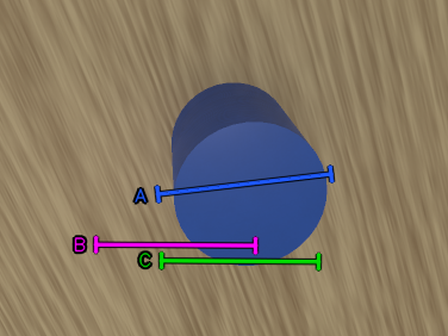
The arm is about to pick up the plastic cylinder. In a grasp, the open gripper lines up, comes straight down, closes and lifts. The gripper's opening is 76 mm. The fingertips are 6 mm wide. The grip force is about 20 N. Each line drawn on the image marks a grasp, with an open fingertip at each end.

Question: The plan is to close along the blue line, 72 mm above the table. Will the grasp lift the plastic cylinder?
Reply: Yes
